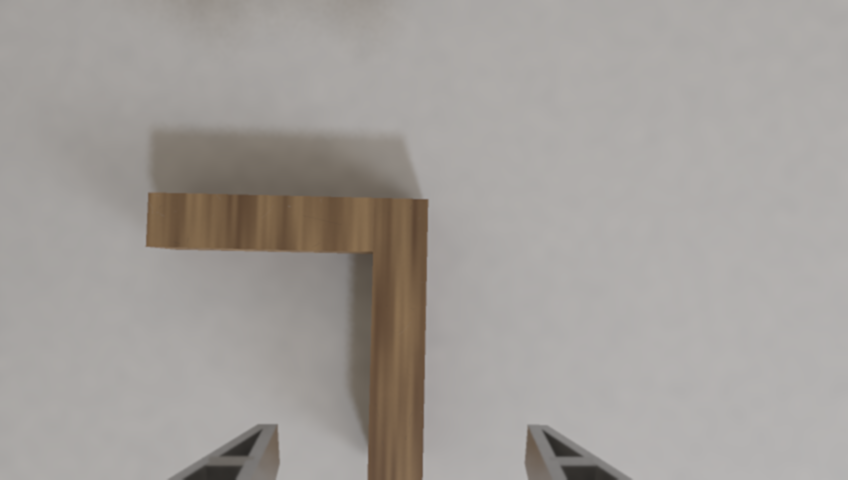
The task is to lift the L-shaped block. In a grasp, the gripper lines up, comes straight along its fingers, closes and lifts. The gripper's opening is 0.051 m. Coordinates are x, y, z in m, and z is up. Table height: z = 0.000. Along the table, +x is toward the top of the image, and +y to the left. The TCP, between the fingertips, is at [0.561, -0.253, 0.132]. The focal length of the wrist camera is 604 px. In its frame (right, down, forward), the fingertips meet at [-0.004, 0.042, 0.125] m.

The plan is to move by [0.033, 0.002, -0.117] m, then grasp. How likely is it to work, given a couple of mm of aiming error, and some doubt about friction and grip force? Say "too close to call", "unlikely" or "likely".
likely

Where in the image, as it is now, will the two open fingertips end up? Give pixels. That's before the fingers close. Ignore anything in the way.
[335, 277] and [462, 278]

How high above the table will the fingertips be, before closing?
0.015 m

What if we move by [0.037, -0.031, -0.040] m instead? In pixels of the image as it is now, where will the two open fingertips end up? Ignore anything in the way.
[425, 265] and [607, 267]
